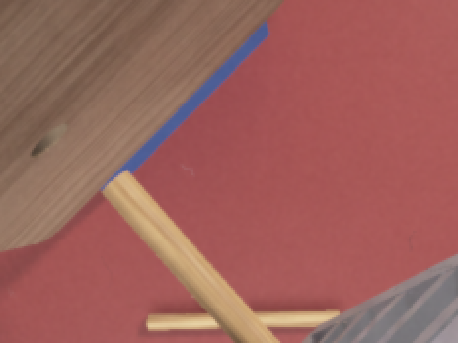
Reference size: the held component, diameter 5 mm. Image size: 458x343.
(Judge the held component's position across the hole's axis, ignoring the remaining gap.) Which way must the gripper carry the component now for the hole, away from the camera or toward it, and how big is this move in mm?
Toward the camera, 10.7 mm.
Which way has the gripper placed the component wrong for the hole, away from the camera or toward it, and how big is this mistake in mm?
Away from the camera, 10.7 mm.
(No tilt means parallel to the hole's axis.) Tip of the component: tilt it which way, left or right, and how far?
3° to the left
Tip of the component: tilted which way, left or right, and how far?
3° to the right
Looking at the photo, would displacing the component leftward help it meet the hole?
Yes
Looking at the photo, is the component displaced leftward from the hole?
No
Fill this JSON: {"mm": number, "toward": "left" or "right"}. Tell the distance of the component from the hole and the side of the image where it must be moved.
{"mm": 2.4, "toward": "left"}
